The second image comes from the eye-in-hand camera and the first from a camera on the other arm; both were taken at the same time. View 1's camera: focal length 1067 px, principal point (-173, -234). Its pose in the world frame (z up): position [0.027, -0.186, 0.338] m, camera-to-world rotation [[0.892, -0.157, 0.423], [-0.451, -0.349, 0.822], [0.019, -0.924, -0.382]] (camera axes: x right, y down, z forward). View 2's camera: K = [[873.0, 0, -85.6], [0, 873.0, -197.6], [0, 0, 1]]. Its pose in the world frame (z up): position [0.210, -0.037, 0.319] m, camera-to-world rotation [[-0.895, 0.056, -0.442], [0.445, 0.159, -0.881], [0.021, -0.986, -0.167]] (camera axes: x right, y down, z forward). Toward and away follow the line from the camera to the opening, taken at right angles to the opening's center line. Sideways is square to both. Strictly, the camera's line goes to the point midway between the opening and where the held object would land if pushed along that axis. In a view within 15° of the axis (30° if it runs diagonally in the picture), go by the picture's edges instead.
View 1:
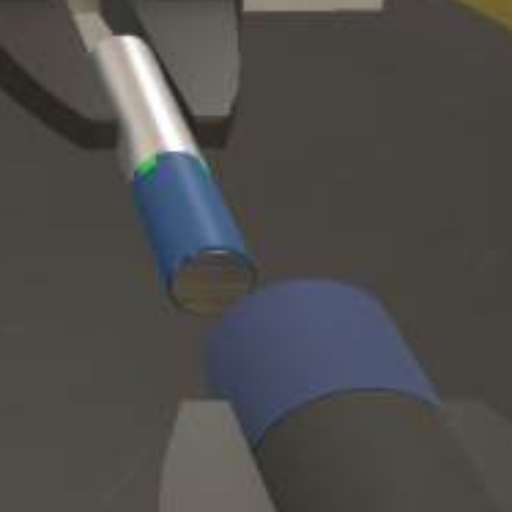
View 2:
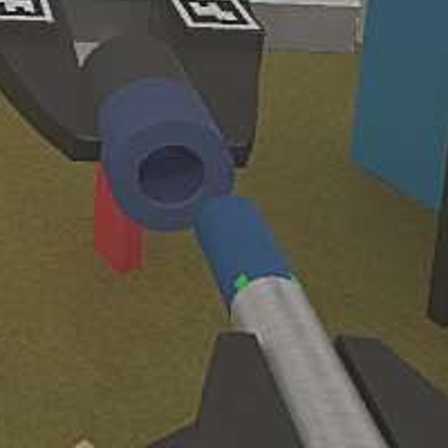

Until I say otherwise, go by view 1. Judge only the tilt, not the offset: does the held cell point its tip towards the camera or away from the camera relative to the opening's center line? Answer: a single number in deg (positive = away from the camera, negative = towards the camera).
0
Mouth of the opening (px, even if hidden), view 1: (297, 354)
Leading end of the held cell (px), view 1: (212, 283)
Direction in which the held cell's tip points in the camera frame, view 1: [-0.01, 0.33, -0.94]
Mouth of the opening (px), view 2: (172, 177)
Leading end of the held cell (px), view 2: (227, 222)
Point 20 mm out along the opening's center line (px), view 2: (211, 266)
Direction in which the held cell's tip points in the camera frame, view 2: [0.02, -0.22, 0.97]
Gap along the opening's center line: 10 mm
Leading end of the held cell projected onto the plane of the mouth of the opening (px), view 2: (206, 180)
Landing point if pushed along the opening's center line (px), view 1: (244, 356)

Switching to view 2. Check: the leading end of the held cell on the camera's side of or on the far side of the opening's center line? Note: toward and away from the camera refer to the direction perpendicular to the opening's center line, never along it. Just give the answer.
Far side

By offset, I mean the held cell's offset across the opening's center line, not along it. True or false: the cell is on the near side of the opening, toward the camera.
False
